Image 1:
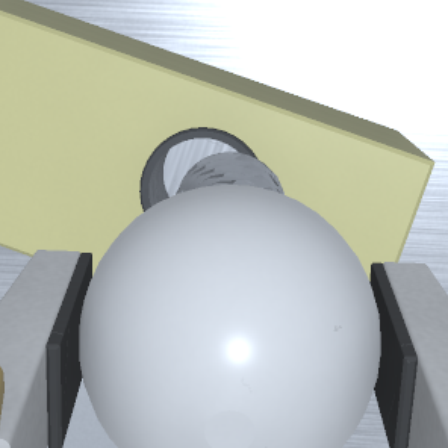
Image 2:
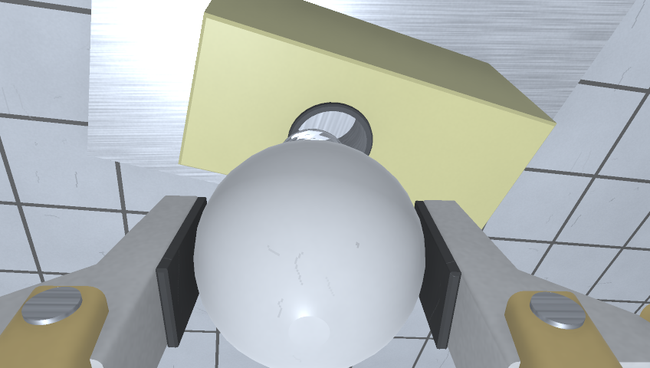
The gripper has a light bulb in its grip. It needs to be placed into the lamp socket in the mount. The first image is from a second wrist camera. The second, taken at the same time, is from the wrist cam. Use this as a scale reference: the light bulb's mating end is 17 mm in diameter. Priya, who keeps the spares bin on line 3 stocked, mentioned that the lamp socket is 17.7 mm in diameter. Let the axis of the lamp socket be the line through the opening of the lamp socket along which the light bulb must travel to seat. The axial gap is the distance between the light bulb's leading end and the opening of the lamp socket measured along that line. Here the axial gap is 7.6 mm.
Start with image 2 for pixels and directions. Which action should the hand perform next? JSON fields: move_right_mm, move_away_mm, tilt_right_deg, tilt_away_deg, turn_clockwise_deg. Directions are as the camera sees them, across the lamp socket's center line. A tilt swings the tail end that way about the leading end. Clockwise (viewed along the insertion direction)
{"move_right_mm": 4.9, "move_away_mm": 0.4, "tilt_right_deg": 2, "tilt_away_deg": 12, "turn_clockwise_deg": 0}
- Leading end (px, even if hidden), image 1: (229, 200)
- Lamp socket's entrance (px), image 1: (202, 191)
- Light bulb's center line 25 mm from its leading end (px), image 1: (229, 280)
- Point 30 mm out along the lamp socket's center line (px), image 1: (181, 237)
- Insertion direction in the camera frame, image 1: [0.06, -0.06, 1.00]
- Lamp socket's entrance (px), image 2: (330, 144)
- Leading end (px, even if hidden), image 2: (312, 162)
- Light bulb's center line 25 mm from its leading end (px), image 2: (311, 213)
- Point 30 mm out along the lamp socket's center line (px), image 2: (345, 225)
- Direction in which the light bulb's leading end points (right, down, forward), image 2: [-0.02, -0.40, 0.91]
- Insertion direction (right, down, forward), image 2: [-0.08, -0.58, 0.81]
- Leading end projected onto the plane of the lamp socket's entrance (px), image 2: (310, 145)
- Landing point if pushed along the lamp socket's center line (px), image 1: (232, 191)
